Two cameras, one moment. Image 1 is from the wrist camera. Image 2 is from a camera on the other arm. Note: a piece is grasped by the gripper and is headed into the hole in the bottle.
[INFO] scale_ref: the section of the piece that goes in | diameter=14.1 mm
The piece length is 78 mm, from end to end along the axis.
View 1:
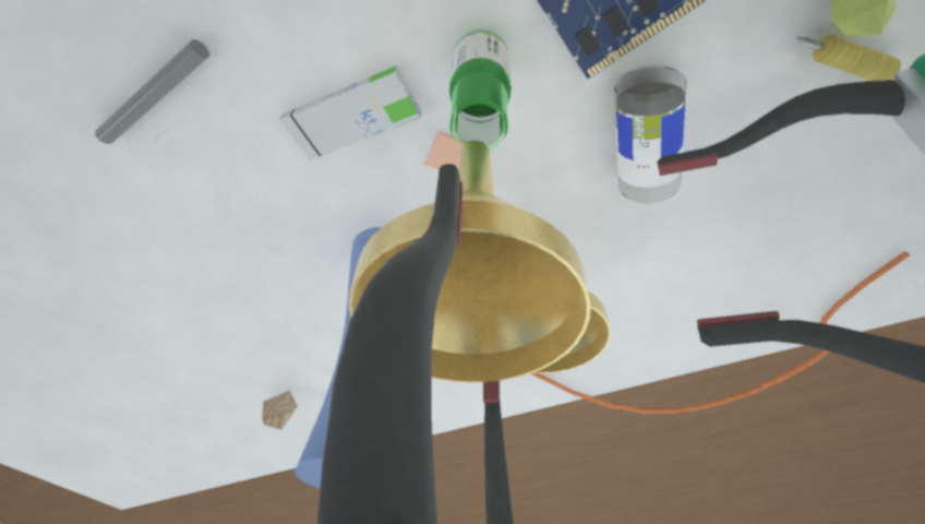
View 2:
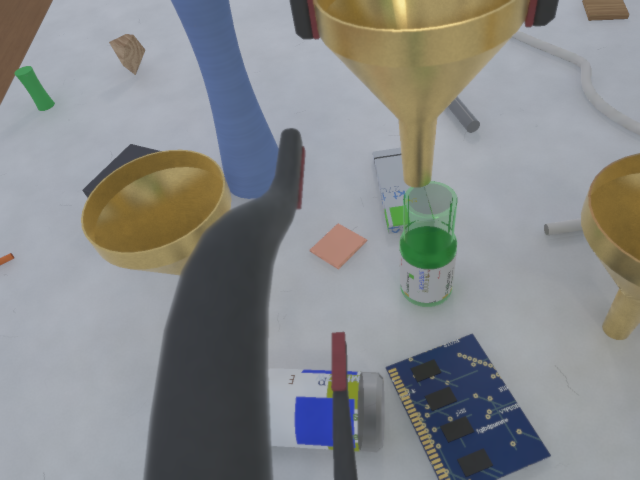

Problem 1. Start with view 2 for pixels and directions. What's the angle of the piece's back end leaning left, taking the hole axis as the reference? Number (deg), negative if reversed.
+1
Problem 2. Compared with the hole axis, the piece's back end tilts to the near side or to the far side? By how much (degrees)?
0 deg
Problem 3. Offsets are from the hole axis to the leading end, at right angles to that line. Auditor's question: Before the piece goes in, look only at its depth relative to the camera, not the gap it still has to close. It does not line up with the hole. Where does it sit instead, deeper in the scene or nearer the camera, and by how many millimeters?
Deeper in the scene, 2 mm
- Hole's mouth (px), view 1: (479, 126)
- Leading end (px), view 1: (475, 153)
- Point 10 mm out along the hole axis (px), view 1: (478, 140)
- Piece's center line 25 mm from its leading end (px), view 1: (473, 194)
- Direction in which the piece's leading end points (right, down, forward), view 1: [0.02, -0.70, 0.71]
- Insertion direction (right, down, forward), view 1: [0.02, -0.69, 0.72]
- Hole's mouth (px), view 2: (430, 198)
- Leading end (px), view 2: (417, 178)
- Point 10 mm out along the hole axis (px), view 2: (430, 180)
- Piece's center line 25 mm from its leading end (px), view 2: (417, 128)
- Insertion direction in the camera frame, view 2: [0.14, 0.64, 0.75]
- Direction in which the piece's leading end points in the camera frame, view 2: [0.15, 0.64, 0.75]
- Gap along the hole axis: 9 mm
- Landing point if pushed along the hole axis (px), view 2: (417, 194)
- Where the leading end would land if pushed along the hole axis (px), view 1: (475, 140)
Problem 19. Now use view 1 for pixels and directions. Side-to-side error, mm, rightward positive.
-1 mm
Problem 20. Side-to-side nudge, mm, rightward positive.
1 mm
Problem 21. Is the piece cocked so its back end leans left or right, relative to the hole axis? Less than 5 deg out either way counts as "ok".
ok
